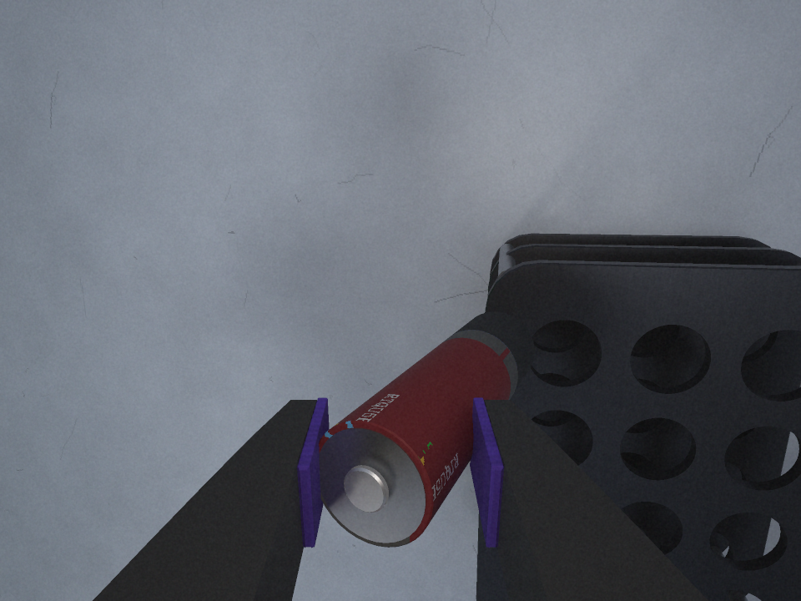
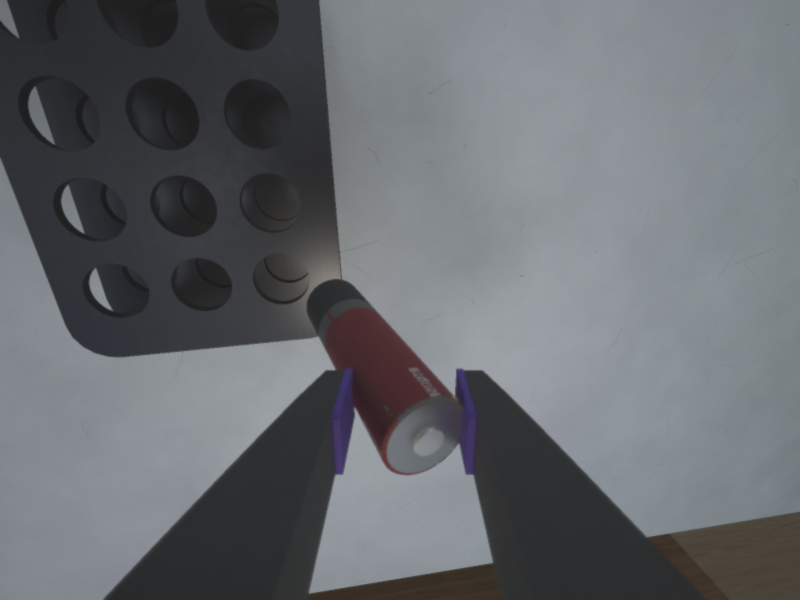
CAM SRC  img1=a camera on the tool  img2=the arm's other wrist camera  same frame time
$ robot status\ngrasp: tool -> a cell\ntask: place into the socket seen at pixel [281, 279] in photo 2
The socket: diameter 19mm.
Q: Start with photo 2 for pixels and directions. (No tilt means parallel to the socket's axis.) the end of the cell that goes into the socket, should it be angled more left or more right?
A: right
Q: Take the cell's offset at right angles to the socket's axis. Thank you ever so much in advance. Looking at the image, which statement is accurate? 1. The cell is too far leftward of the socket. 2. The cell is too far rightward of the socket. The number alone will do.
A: 2
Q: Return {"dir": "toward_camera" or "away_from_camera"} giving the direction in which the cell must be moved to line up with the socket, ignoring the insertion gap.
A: {"dir": "toward_camera"}
